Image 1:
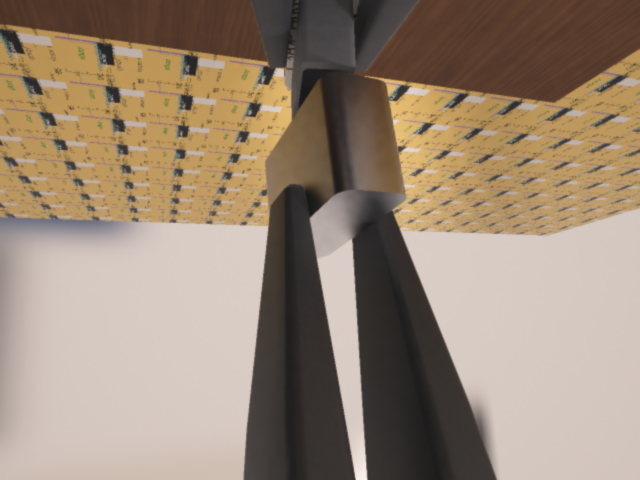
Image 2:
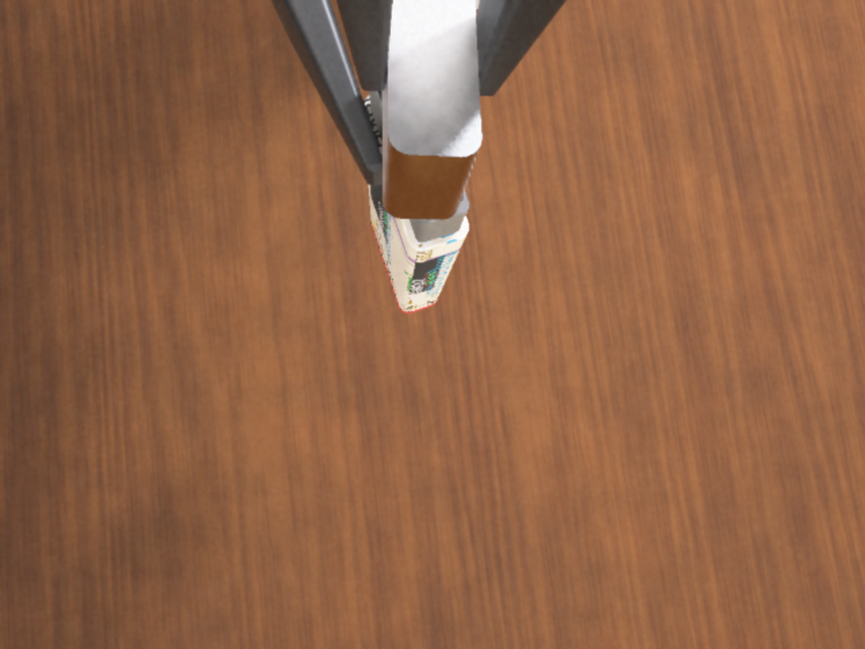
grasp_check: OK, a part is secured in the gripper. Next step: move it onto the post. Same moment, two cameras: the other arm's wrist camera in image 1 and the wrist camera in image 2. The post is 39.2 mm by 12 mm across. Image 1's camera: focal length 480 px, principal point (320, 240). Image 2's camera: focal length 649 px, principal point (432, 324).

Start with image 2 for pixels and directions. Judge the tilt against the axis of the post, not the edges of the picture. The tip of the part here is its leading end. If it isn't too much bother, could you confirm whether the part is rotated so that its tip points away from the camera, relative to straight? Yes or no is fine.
No
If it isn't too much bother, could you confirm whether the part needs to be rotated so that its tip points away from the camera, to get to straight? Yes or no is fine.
Yes
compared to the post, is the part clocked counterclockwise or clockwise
clockwise
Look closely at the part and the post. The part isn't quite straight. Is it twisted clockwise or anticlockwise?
clockwise
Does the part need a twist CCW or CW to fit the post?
It needs an 18.1° twist CCW.
